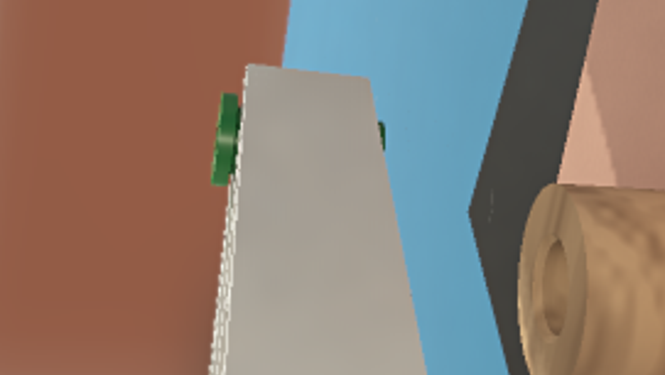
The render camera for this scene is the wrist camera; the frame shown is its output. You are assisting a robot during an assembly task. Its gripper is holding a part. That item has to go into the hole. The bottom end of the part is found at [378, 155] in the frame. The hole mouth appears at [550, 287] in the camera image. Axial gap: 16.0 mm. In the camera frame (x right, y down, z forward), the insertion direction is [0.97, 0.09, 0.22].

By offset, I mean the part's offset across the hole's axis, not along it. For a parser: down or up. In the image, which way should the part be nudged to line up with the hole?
down
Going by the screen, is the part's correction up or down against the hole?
The correction is down on the screen.
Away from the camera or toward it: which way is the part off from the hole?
away
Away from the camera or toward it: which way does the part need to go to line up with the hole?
toward
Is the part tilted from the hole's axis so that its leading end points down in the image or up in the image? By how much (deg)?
down, 2.3 deg
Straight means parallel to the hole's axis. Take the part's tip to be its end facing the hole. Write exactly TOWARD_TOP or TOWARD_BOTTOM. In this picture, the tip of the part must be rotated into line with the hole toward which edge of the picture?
TOWARD_TOP
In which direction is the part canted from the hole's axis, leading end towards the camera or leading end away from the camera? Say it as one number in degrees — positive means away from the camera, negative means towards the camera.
-2.4
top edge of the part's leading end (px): [382, 121]
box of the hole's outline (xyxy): [535, 240, 566, 335]
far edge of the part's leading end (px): [373, 156]
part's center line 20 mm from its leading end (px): [230, 139]
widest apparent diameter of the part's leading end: 68 px
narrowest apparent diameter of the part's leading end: 11 px
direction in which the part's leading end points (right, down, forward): [0.98, 0.12, 0.18]
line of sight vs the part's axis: 80.9 deg
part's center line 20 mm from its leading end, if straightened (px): [229, 145]
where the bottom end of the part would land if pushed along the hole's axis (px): [492, 162]
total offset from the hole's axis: 29.8 mm
